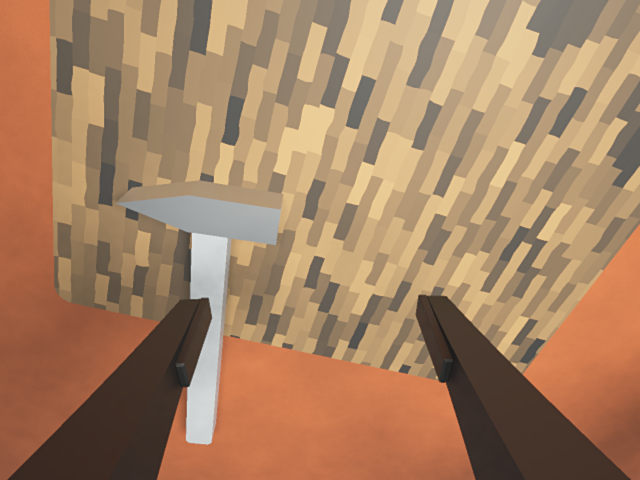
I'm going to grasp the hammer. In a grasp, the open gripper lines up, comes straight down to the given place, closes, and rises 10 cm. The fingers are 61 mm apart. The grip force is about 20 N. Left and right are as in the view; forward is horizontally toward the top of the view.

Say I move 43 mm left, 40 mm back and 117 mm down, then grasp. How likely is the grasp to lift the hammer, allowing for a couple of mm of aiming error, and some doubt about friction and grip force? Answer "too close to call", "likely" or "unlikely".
unlikely

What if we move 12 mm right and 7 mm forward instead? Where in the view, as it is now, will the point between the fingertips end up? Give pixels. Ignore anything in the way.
(355, 286)

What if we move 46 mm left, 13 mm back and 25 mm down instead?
(187, 291)
